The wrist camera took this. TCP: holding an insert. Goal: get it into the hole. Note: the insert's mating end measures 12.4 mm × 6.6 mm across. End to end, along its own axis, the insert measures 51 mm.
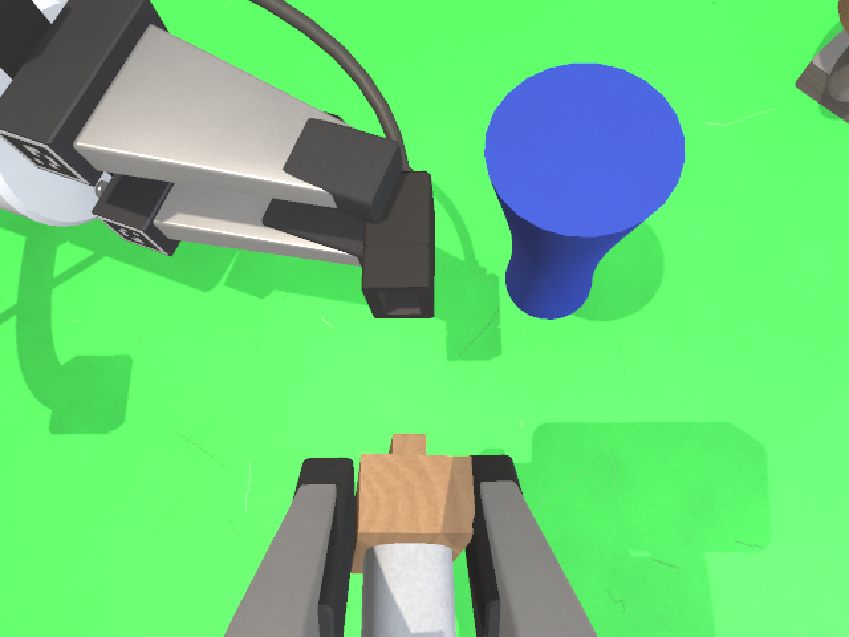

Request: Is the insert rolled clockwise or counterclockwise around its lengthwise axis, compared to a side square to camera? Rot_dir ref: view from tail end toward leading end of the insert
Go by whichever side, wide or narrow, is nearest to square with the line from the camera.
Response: clockwise

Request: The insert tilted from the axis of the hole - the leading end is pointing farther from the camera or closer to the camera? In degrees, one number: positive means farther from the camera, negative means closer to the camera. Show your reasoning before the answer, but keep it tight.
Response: If it were straight, the insert would be seen about 83° from end-on
It's seen about 68° from end-on
Its tail end leans 83 - 68 = 15° closer to the camera, so its leading end points farther from the camera
So: 15

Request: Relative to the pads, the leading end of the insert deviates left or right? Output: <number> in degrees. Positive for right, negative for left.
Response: 0

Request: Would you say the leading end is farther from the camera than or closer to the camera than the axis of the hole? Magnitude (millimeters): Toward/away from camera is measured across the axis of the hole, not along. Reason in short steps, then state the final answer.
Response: Leading end at [405, 444], hole at [400, 303]
Gap along the axis ≈ 31.8 mm
Pushed straight in, it lands at [408, 297]
Its miss has a component of 6.8 px closer to the camera
Scale that way ≈ 1.57 px/mm
Offset = 6.8 / 1.57 = 4.3 mm
So: closer, 4.3 mm

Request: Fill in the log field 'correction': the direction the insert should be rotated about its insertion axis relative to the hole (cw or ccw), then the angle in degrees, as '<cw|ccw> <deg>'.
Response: ccw 12
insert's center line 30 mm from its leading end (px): [407, 608]
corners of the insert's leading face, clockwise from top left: [393, 432], [425, 433], [417, 455], [387, 455]
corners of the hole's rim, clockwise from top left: [377, 292], [415, 292], [420, 314], [385, 314]
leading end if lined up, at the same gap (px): [396, 447]
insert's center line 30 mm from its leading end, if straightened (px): [402, 608]
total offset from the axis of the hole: 4.8 mm
